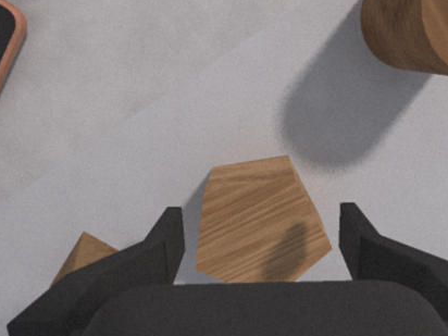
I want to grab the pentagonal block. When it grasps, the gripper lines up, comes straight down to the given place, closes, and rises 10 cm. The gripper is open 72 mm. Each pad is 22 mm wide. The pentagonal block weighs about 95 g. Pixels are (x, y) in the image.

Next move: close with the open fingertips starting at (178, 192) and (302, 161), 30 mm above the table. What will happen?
It's held firmly, and lifts cleanly.
